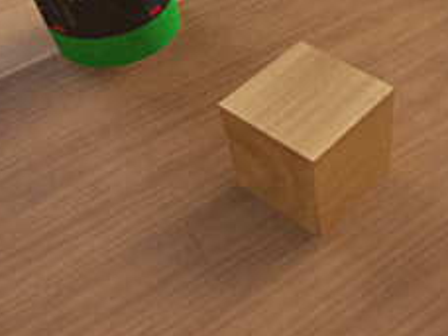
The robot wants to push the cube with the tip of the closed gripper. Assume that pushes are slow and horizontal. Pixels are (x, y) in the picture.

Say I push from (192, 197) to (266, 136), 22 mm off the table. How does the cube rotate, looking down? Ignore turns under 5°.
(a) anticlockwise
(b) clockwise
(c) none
b
